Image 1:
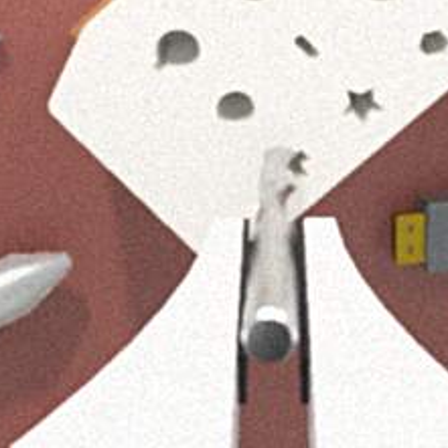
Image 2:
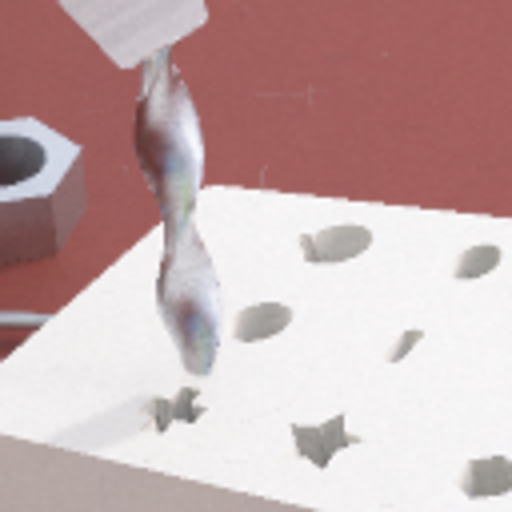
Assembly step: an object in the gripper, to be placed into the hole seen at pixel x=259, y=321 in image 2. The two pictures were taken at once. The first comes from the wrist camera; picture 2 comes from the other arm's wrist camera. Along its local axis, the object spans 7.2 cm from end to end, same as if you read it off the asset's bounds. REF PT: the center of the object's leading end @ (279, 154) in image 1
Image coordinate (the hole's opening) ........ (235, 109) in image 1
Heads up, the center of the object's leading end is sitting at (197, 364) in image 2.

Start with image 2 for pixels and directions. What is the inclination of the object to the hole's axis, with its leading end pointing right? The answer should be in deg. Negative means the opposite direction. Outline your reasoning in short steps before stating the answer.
Leading end at (197, 364)
30 mm back along its center line: (165, 123)
If it were straight, that would be at (129, 139)
The difference has a component of 39.3 px right
At about 9.05 px/mm, that's 39.3 / 9.05 = 4.3 mm
Its tail end leans asin(4.3 / 30) = 8° that way, so its leading end points left
So: -8

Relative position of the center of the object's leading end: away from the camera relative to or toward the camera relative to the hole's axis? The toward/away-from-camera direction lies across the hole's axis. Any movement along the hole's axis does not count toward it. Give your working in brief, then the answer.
Image 2: leading end at (197, 364), hole at (259, 321)
Image 1: leading end at (279, 154), hole at (235, 109)
Let g be the gap along the axis, d the offset away from image 2's camera, and s the offset to the right in image 2
s ≈ -8.7 mm
In image 2 it looks -2.8 mm out along the axis: 0.86 g + 0.51 d + 0.01 s = -2.8
In image 1 it looks 9.3 mm across the axis (right is positive): -1.0 d + 0.09 s = 9.3
Solving: g = 2.8 mm, d = -10.1 mm
So: toward

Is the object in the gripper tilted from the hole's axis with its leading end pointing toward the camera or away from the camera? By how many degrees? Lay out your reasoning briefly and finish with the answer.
If it were straight, the object would be seen about 58° from end-on
It's seen about 63° from end-on
Its tail end leans 63 - 58 = 5° away from the camera, so its leading end points toward the camera
So: toward, 5 degrees
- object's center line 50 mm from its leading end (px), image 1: (273, 263)
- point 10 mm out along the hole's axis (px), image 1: (235, 130)
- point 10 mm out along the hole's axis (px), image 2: (240, 253)
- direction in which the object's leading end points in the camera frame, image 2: [0.10, 0.92, 0.38]
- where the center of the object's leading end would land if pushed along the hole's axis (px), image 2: (203, 384)
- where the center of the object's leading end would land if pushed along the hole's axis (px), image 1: (278, 147)

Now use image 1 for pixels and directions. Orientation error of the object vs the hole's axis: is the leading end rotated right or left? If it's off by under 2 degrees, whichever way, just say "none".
right

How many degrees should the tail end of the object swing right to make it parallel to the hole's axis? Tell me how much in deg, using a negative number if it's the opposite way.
4
